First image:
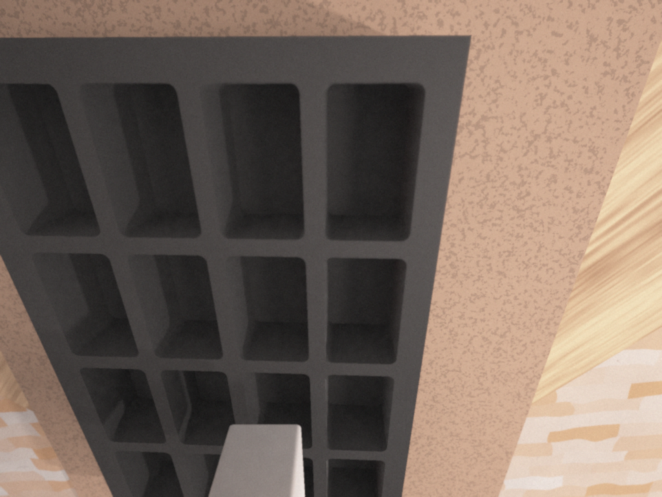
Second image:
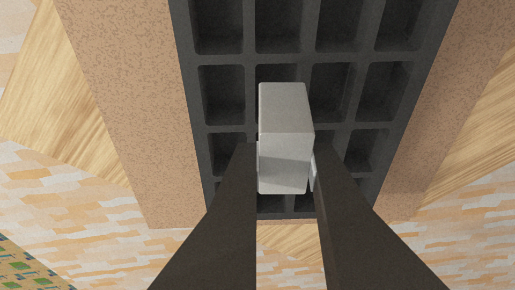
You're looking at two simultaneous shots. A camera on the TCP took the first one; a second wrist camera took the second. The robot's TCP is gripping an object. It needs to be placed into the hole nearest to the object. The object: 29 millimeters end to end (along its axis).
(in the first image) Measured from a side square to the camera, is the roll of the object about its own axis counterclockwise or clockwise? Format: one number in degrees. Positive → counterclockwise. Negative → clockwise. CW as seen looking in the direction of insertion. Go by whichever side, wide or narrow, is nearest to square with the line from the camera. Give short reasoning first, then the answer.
Across its leading end, its midline runs from (236, 463) to (302, 463)
Square to the camera, that would run from (236, 459) to (302, 466)
So it's rolled about 10° counterclockwise
Answer: 10

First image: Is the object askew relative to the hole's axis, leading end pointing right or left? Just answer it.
left
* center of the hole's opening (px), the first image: (279, 413)
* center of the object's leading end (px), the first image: (269, 463)
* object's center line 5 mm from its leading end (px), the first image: (266, 483)
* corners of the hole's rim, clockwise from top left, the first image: (241, 372), (309, 374), (312, 449), (252, 447)
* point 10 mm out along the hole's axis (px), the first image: (272, 444)
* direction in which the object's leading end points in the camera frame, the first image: [0.00, -0.43, 0.90]
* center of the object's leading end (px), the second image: (280, 114)
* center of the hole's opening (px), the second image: (277, 96)
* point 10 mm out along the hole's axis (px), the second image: (278, 109)
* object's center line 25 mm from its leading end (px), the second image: (283, 157)
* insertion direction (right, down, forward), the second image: [-0.04, -0.69, 0.72]
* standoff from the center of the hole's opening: 14.5 mm
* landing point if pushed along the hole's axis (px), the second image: (277, 94)
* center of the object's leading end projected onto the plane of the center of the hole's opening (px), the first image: (279, 415)

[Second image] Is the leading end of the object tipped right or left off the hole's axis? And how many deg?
right, 2 deg

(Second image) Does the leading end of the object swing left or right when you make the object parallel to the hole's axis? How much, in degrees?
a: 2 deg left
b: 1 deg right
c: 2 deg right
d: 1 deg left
a
